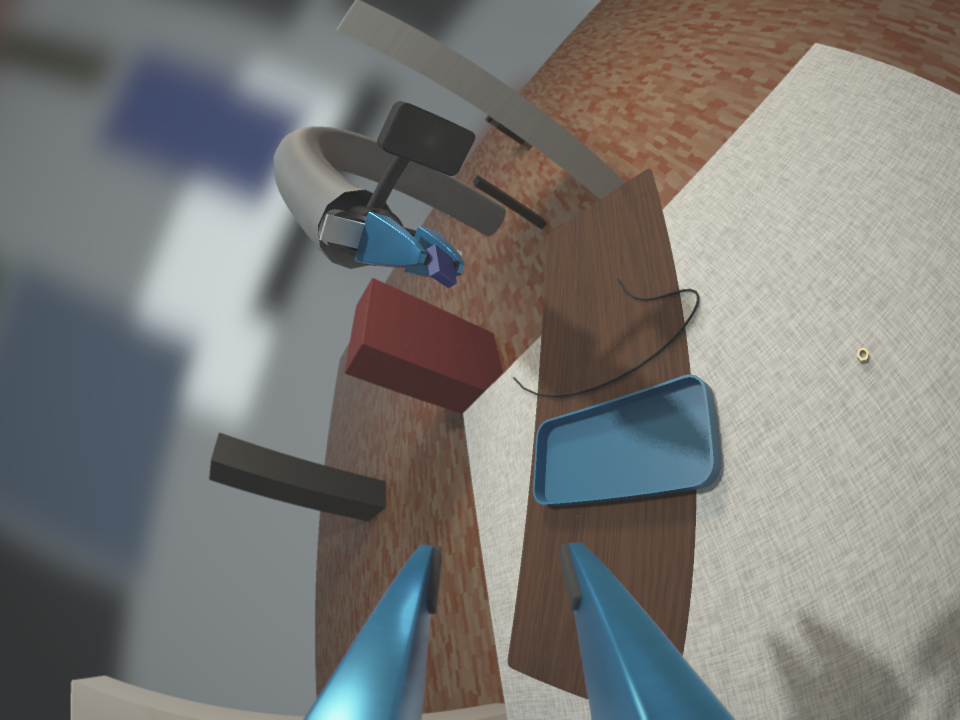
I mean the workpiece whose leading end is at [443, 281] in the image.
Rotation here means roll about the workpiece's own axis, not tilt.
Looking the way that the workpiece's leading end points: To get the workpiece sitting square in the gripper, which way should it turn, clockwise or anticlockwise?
Clockwise
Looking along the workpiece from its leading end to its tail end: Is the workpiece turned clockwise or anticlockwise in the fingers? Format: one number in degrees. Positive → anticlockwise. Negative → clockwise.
-22
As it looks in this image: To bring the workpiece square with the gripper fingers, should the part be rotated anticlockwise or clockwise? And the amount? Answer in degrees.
Anticlockwise, 22°
